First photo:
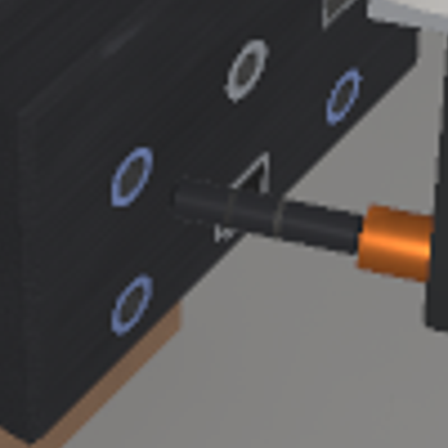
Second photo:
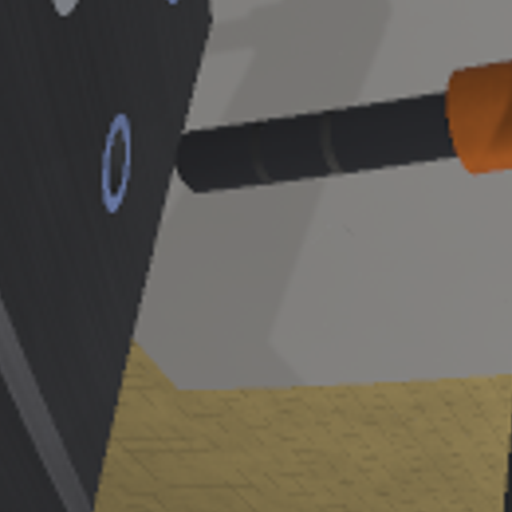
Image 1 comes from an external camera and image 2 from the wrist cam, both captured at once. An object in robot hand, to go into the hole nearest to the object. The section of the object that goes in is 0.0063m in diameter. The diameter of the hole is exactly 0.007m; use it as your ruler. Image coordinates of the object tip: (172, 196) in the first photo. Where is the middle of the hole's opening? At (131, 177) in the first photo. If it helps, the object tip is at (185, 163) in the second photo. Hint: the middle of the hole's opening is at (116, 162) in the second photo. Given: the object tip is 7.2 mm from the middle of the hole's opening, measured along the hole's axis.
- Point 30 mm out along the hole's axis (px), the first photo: (291, 264)
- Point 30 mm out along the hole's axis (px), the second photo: (411, 195)
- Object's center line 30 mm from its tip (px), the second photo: (466, 121)
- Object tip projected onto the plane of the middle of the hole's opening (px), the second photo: (116, 154)
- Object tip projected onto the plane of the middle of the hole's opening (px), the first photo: (134, 175)
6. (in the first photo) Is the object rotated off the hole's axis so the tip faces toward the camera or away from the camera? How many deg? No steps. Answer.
Toward, 14°
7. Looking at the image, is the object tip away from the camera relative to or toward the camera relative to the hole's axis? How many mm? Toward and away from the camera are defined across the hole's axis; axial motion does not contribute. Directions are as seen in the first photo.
Away, 0.8 mm
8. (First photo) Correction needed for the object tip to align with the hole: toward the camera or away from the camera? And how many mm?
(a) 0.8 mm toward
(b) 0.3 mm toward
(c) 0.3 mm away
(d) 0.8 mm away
a
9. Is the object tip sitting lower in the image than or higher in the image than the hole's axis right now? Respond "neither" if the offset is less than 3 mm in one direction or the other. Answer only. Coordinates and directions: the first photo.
neither
